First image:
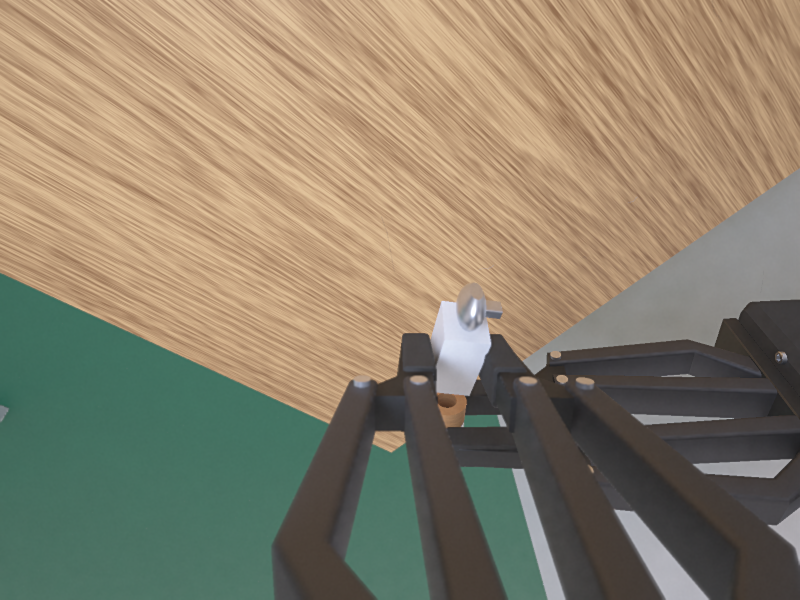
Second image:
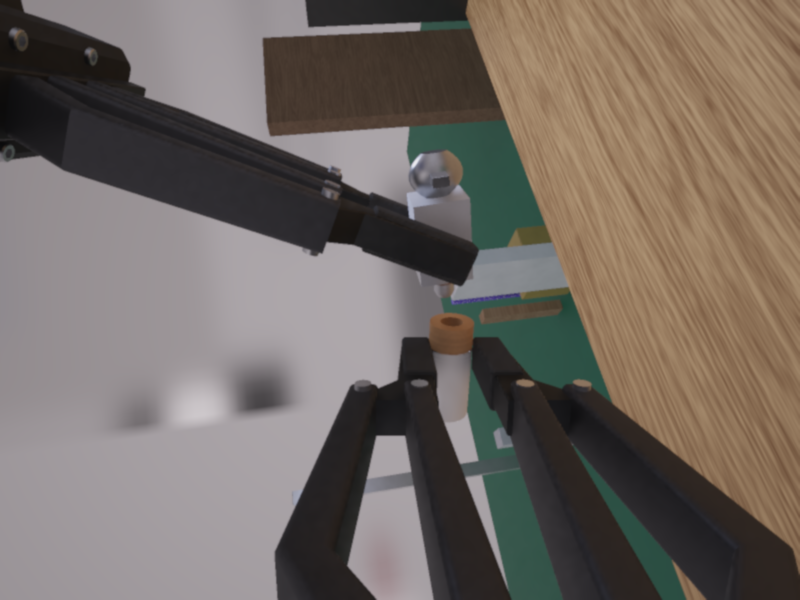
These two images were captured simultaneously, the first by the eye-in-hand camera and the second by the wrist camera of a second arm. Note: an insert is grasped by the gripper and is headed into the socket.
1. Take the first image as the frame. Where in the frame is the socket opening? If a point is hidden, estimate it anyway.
(446, 400)

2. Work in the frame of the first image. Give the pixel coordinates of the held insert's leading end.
(442, 387)

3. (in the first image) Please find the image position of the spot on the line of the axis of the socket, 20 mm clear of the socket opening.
(449, 362)

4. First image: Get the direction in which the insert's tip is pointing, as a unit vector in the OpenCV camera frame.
[-0.14, 0.72, 0.68]

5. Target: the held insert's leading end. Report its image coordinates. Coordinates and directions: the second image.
(444, 294)

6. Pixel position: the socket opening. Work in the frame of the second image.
(451, 321)

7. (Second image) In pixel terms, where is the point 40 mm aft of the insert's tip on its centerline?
(436, 184)

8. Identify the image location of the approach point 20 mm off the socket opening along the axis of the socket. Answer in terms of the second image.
(455, 268)

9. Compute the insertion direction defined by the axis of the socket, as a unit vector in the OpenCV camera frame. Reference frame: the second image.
[-0.01, 0.93, 0.36]

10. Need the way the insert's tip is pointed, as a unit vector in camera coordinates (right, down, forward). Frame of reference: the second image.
[0.12, 0.86, 0.50]

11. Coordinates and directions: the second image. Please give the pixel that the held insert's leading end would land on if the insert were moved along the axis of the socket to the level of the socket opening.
(443, 319)

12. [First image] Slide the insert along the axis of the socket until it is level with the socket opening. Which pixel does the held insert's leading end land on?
(440, 404)

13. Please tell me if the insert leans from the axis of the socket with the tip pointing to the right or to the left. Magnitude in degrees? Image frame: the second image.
Right, 6°

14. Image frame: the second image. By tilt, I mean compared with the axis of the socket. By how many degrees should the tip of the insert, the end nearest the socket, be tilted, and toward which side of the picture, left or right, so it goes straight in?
6° to the left

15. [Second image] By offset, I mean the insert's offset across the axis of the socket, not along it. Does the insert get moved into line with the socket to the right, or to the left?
right

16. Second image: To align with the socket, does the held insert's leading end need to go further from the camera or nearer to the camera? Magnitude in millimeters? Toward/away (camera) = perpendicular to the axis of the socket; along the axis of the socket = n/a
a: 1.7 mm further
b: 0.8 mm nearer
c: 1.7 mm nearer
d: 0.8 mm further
c

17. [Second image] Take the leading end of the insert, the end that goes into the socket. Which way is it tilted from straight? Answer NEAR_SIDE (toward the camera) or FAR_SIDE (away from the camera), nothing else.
FAR_SIDE

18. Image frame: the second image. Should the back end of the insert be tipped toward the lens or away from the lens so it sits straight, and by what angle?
Away from the lens, 10°

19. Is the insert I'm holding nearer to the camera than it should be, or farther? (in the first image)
It's nearer than it should be.
